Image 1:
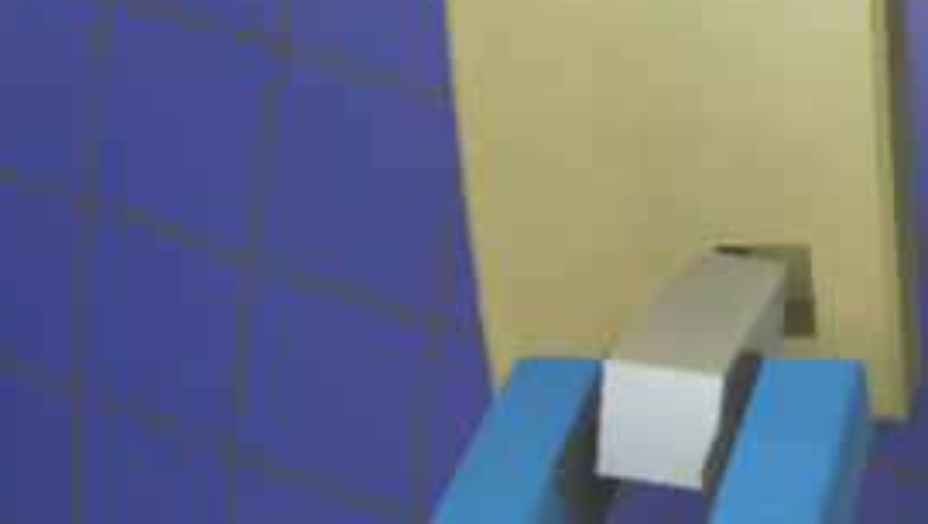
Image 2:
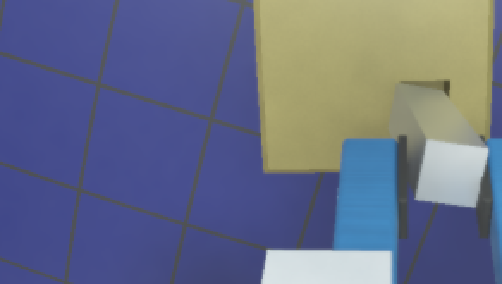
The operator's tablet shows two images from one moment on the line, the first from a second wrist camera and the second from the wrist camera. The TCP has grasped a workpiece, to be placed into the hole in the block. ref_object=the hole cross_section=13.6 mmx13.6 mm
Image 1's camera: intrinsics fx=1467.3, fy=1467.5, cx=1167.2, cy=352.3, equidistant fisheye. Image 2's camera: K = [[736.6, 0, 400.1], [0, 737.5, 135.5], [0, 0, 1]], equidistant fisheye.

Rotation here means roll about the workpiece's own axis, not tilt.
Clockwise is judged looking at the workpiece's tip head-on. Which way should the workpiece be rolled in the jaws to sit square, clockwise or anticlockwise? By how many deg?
clockwise, 10°

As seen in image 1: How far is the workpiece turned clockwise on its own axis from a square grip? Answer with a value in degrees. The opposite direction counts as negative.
10

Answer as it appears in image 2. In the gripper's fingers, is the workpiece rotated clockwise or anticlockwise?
clockwise
